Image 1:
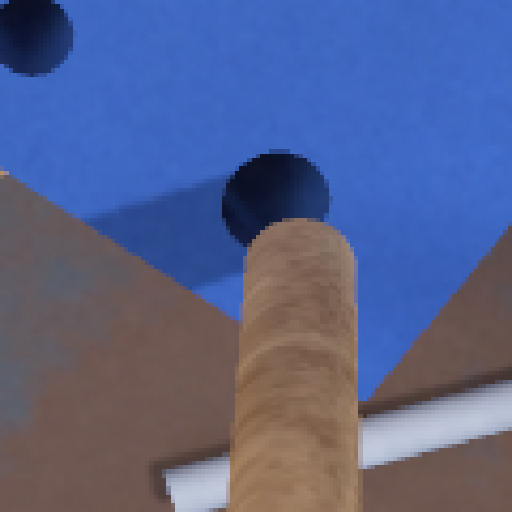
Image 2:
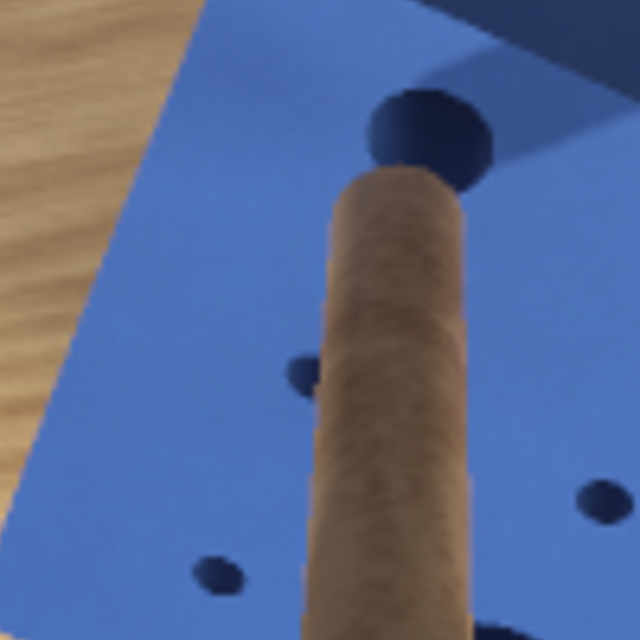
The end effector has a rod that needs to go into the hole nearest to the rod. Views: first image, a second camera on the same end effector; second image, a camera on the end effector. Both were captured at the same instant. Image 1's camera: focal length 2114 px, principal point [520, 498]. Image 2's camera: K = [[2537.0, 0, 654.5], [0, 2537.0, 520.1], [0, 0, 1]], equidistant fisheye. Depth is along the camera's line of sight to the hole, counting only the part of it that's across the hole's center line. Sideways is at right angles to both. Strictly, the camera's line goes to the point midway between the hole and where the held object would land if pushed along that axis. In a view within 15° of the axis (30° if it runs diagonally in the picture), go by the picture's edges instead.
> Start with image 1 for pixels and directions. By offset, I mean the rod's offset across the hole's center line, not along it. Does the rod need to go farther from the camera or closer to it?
Closer to the camera, by 1 mm.
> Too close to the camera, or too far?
Too far.
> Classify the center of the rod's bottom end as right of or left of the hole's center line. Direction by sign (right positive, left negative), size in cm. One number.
-0.1
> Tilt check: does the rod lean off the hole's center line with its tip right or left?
Right
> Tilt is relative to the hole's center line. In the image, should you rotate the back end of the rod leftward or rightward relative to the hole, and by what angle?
Rightward, 14°
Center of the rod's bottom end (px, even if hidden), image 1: [300, 264]
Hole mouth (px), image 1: [276, 203]
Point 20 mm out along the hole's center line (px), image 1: [337, 314]
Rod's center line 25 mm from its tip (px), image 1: [295, 458]
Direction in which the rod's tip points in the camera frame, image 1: [-0.07, -0.57, 0.82]
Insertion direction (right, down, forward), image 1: [-0.30, -0.48, 0.82]
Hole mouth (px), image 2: [430, 143]
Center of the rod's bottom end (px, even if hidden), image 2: [397, 219]
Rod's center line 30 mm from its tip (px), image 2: [389, 503]
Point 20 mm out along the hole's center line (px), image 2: [360, 339]
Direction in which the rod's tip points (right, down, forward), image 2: [-0.07, -0.57, 0.82]
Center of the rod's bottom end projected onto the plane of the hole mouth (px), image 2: [429, 131]
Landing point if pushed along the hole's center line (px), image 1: [273, 214]
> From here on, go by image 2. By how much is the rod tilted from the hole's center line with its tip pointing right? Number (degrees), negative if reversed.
-8
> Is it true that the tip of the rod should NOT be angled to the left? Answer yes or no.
yes
